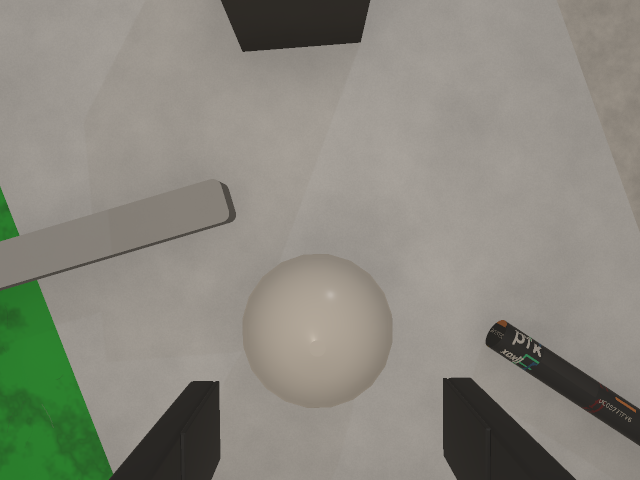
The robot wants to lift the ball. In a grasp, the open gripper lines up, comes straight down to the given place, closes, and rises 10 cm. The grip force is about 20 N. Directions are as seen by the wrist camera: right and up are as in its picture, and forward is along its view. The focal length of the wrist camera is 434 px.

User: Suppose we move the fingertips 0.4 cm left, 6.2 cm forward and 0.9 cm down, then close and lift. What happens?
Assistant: It's held firmly, and lifts cleanly.

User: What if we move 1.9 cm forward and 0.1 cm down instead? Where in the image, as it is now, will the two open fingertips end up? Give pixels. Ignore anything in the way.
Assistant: (232, 399) and (427, 396)

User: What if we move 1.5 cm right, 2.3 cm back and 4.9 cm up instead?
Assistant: (258, 255) and (528, 252)
